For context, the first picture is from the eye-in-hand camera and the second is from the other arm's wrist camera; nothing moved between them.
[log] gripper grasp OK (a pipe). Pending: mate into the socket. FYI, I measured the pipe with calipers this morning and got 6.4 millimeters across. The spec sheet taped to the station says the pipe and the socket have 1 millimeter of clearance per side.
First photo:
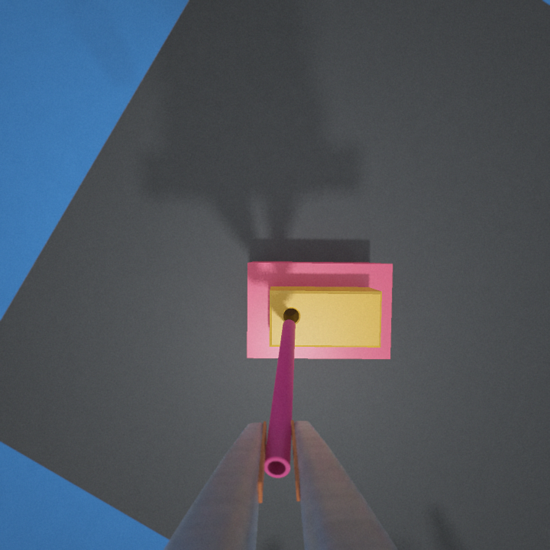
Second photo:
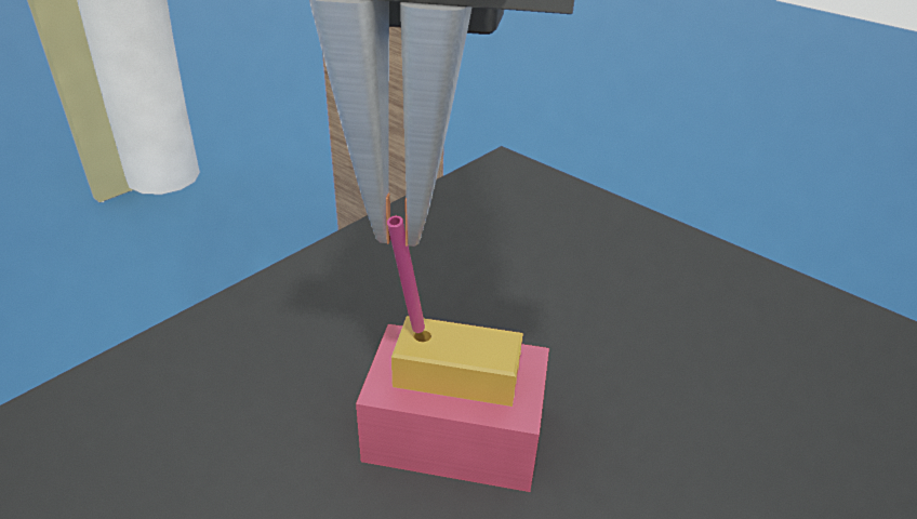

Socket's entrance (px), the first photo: [291, 316]
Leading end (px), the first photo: [289, 325]
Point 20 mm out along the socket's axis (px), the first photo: [293, 326]
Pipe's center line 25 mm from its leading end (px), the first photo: [286, 354]
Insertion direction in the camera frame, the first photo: [-0.01, -0.04, 1.00]
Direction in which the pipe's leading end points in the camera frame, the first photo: [0.07, -0.26, 0.96]
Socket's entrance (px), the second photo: [422, 335]
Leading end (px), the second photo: [418, 327]
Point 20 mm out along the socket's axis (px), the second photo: [422, 303]
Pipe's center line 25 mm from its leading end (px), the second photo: [411, 294]
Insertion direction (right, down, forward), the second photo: [-0.03, 0.80, 0.60]
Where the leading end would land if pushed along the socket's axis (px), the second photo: [418, 338]
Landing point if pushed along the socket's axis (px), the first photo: [288, 321]
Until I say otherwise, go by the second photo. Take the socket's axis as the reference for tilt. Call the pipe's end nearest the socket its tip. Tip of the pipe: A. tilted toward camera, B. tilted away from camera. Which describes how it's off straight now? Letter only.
B
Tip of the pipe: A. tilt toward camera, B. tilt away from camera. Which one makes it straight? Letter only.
A
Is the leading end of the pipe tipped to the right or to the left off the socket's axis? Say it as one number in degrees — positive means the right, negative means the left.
7
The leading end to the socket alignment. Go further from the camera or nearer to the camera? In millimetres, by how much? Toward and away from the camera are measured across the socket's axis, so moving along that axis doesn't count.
2.5 mm further
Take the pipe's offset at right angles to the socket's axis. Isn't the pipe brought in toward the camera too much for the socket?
Yes
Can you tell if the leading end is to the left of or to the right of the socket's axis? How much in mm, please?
2.1 mm left
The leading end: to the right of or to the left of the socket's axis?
Left
